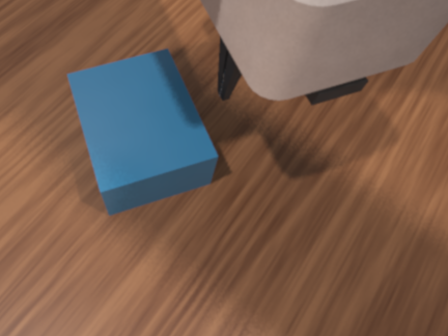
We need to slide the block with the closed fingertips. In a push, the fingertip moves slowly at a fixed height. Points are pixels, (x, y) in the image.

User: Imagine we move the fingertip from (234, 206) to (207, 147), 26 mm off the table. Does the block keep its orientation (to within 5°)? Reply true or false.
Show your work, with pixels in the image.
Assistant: In the image, it goes mostly up.
The center of mass is at (139, 129). Projected to the push's height, it's at (138, 118).
The push's line passes right of the center of mass.
Pushing up, right of the center of mass, turns it counterclockwise.
Answer: false
